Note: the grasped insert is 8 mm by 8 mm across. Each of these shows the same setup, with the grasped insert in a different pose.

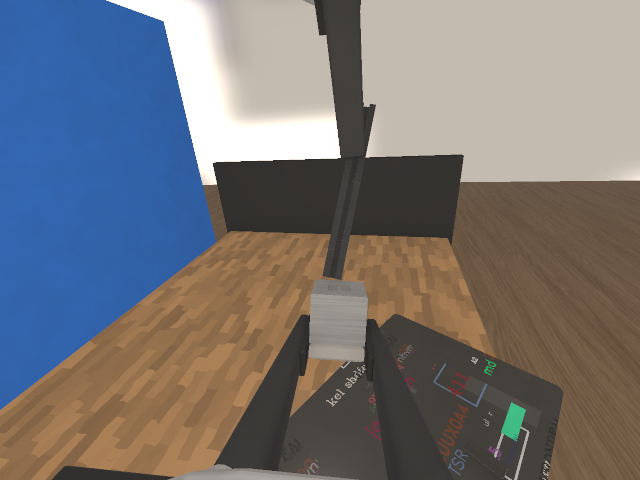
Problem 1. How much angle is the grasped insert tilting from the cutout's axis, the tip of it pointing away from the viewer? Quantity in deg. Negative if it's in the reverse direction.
-14

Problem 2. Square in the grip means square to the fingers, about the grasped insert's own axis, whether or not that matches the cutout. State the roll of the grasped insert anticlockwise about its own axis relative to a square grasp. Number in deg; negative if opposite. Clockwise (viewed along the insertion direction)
-1

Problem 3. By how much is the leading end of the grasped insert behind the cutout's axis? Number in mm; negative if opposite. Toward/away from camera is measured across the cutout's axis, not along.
2.5

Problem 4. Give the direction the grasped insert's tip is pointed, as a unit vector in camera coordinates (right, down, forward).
[-0.20, 0.97, -0.09]

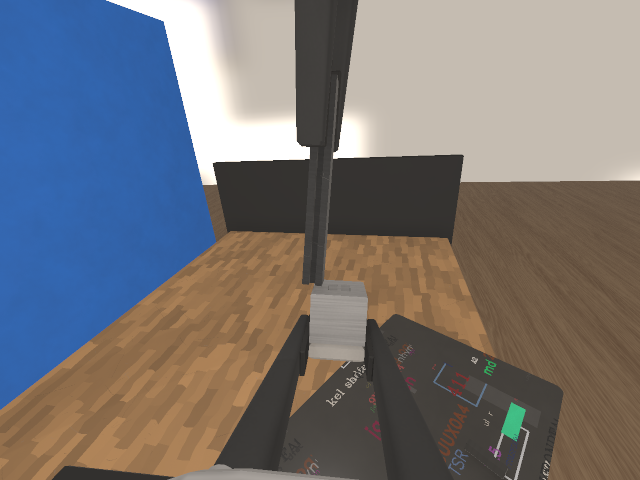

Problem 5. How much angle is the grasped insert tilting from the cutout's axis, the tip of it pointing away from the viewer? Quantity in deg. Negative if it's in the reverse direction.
2

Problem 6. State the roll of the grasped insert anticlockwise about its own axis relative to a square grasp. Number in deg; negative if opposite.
13

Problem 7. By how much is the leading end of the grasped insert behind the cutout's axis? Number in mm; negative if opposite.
-1.8

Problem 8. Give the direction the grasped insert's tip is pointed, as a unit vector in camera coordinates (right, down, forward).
[-0.07, 0.98, 0.17]

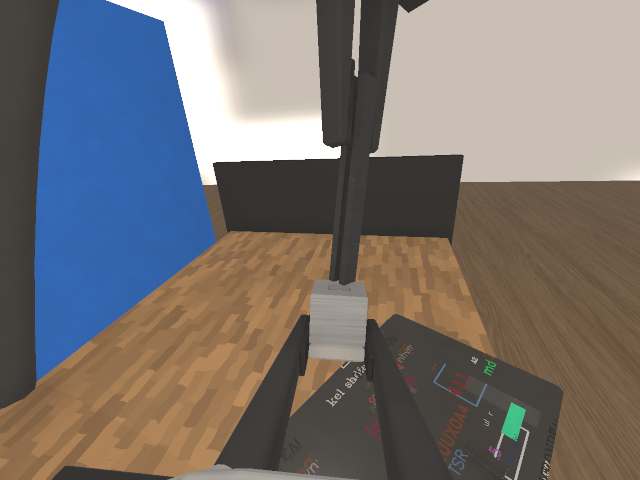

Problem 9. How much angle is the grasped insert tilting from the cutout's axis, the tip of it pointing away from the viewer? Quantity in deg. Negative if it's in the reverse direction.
4

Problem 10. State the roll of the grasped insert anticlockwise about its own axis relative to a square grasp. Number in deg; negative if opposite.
10

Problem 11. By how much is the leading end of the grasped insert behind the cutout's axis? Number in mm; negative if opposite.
0.8

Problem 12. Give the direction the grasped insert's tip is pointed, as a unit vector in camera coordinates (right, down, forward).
[-0.08, 0.97, 0.22]

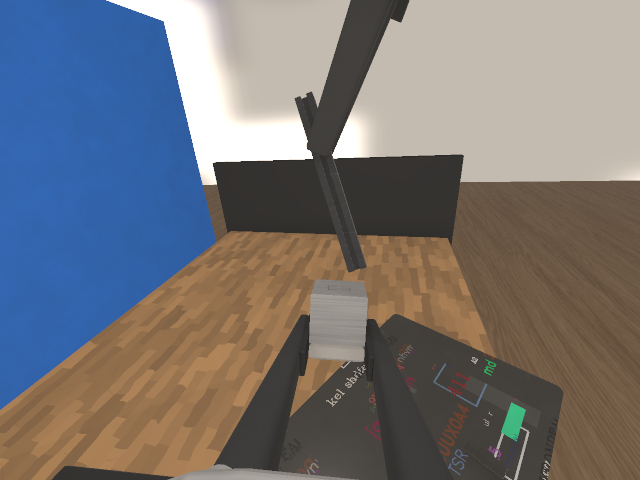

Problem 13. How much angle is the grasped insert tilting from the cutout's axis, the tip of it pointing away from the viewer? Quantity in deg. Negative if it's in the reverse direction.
-6

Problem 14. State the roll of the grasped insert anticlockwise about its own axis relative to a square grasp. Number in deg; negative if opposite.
0

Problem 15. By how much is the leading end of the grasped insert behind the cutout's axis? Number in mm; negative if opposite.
7.0

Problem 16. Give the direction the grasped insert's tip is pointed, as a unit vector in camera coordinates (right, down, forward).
[0.30, 0.95, 0.00]
